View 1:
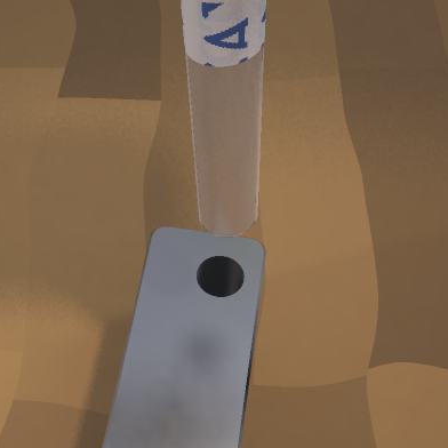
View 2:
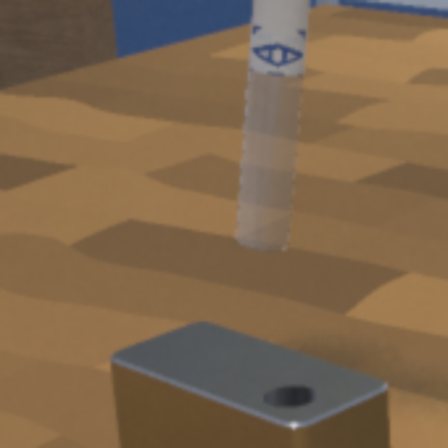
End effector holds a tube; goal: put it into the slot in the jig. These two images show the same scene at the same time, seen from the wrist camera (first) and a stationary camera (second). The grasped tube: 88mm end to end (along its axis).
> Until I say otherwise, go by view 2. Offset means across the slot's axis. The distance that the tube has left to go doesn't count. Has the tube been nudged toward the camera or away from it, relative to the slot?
Away from it
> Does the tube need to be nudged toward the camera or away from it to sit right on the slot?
Toward it
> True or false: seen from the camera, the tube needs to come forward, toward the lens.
True
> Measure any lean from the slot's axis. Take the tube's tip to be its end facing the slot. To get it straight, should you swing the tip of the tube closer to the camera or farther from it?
farther
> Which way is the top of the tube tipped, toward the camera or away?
away
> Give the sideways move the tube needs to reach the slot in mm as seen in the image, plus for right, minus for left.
+4.2 mm
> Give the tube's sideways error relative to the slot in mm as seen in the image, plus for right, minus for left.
-4.2 mm
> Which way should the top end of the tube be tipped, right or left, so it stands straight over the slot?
It should be tipped left.
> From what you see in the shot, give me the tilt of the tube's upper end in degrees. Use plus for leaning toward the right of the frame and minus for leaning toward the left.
8°
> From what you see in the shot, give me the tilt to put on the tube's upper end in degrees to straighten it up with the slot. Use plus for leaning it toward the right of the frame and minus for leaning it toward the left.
-8°
